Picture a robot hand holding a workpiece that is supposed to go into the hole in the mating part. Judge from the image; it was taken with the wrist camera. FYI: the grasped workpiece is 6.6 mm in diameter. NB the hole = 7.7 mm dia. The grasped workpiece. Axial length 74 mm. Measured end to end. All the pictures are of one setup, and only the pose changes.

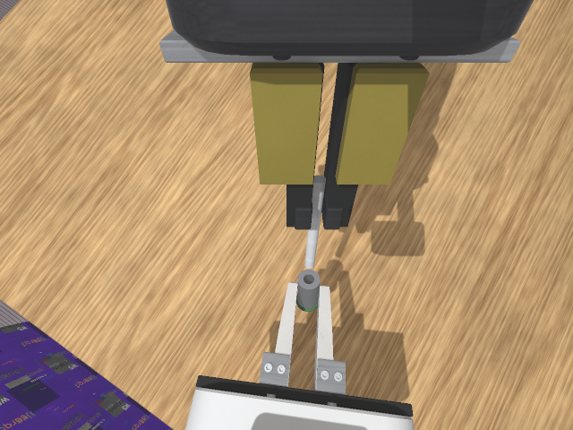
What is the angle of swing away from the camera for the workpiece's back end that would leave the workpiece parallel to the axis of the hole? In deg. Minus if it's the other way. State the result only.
-1.3

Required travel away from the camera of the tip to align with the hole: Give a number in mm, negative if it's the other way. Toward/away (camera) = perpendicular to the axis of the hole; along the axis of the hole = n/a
-3
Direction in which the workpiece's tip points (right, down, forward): [0.00, 0.70, 0.72]

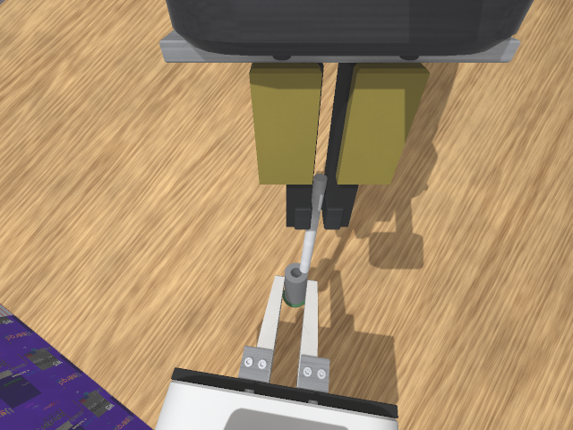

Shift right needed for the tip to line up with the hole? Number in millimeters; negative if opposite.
-5

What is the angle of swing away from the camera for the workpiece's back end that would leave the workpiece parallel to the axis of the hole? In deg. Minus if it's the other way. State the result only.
-4.3
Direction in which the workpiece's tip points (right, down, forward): [-0.06, 0.74, 0.67]

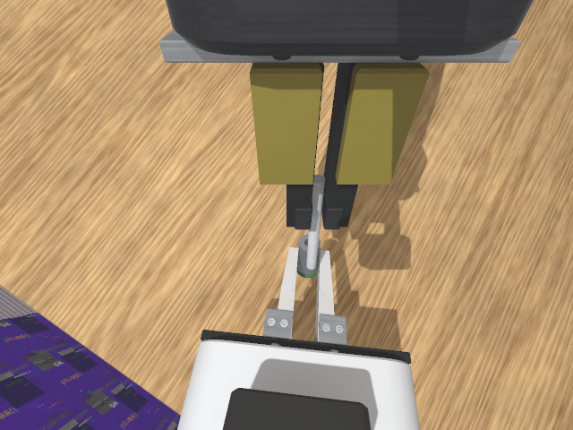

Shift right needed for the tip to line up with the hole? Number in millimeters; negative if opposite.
-3

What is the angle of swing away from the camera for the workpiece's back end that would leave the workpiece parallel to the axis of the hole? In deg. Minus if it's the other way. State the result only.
-0.5

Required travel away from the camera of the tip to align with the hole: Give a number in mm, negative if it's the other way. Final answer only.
20
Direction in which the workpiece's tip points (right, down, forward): [0.02, 0.70, 0.71]

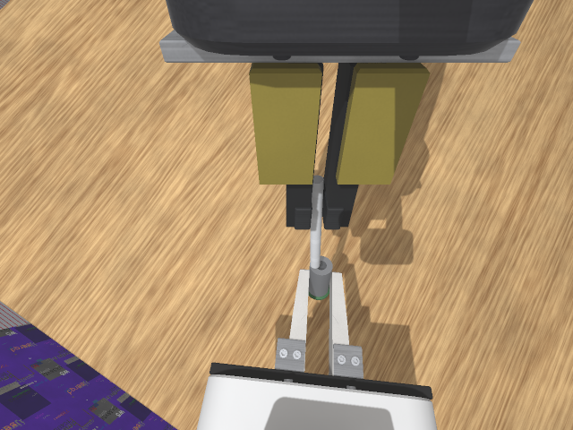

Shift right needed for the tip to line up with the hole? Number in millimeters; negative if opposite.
4

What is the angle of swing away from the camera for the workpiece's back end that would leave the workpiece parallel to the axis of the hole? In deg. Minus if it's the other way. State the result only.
0.7

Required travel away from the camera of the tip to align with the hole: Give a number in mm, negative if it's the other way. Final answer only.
3
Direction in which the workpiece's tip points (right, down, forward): [0.06, 0.69, 0.72]

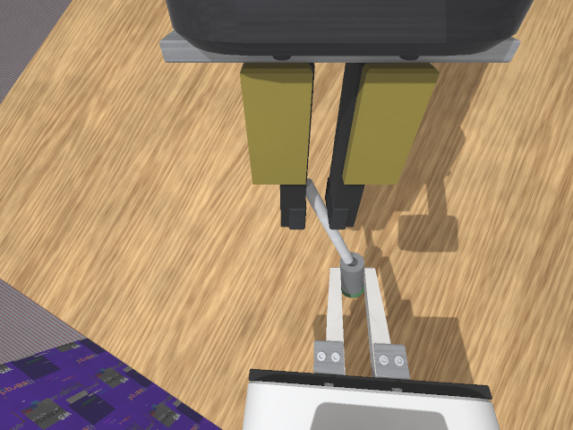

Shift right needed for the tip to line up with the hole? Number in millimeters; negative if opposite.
2

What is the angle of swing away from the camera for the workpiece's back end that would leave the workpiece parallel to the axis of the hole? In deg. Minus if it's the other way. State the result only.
3.1

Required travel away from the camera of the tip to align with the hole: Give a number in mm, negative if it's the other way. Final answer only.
-1
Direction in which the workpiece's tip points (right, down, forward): [0.43, 0.62, 0.66]

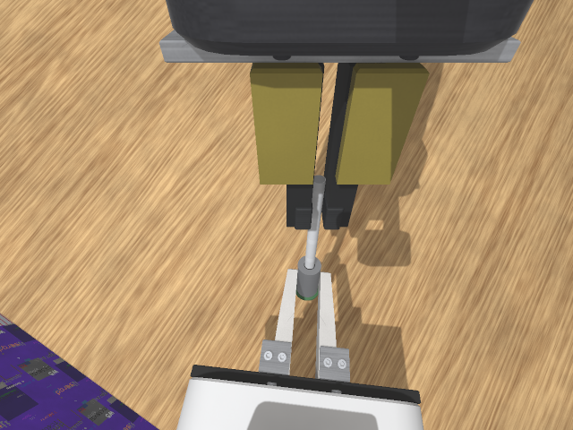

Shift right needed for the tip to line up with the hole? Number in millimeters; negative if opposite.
0

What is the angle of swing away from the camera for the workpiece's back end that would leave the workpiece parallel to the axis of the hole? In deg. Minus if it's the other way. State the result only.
0.0

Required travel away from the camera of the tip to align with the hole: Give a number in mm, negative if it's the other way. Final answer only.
0
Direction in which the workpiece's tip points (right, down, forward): [0.00, 0.70, 0.72]

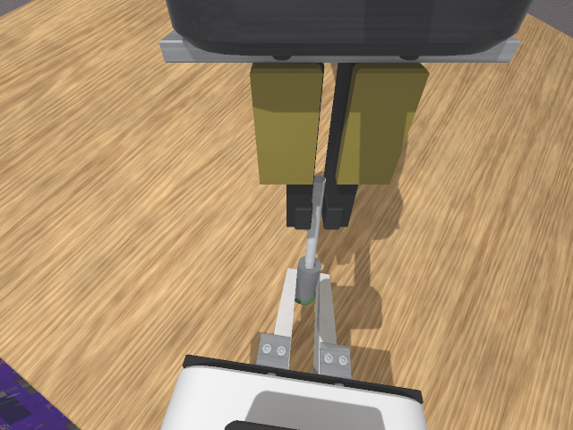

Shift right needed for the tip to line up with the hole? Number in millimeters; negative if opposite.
0

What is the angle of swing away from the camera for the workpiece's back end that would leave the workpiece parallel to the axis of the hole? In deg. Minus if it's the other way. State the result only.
10.2

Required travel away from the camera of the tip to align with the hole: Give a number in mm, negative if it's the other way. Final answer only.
2
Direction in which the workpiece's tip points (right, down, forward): [0.00, 0.70, 0.72]

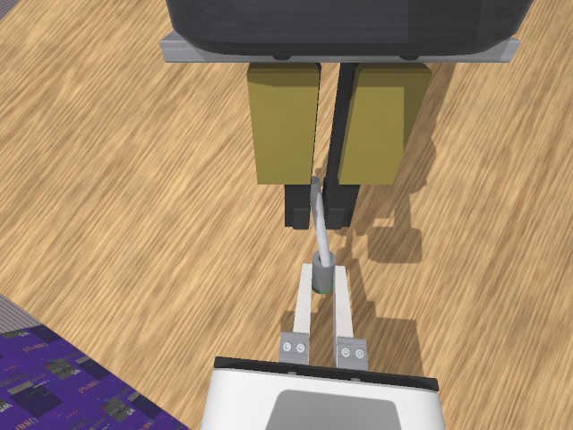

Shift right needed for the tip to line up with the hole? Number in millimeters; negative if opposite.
-2

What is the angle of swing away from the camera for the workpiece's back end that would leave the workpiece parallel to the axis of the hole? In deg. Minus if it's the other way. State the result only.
2.3

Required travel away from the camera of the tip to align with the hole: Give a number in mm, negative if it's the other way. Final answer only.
4
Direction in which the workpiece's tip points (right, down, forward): [0.19, 0.67, 0.72]
